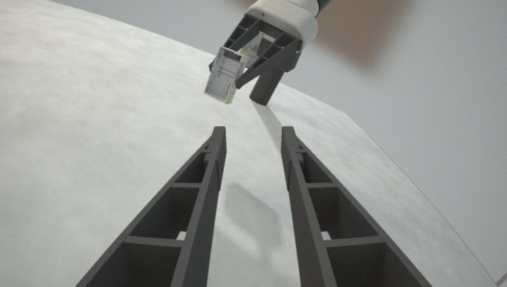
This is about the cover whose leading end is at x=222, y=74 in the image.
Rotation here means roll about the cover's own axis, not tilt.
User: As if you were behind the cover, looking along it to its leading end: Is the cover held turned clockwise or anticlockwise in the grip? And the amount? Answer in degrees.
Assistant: clockwise, 7 degrees
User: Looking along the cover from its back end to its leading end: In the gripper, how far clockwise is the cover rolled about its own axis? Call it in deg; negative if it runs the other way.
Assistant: 7
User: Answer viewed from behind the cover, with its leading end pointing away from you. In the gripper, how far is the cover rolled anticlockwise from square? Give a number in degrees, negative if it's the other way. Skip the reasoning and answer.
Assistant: -7
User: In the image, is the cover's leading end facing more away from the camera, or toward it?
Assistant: toward
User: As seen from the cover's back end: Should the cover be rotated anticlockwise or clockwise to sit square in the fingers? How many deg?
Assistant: anticlockwise, 7 degrees
